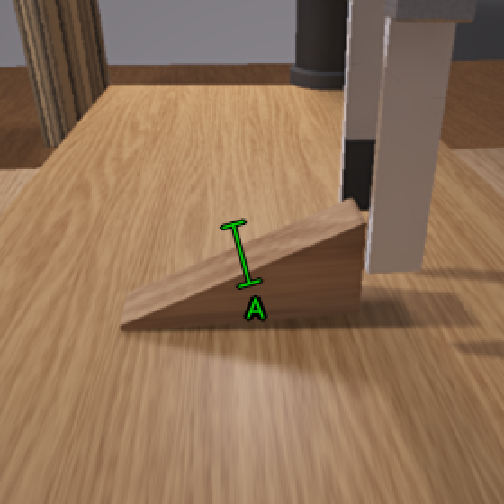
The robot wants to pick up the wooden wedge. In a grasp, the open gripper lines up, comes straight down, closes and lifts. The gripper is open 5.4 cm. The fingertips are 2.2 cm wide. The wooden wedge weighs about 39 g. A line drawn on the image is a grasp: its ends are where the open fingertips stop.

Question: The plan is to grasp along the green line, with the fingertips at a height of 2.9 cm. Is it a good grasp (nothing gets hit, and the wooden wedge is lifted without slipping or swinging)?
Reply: No.
